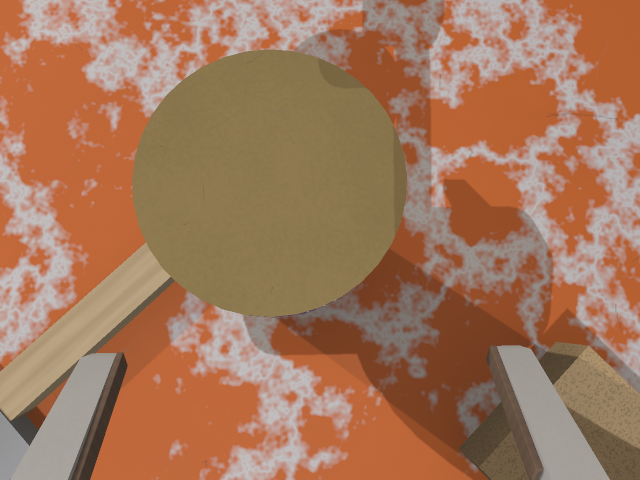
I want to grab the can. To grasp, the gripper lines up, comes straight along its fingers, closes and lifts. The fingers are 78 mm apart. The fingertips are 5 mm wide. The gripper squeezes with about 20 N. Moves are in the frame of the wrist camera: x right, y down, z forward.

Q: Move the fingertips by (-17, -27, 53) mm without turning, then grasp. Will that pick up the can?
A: Yes
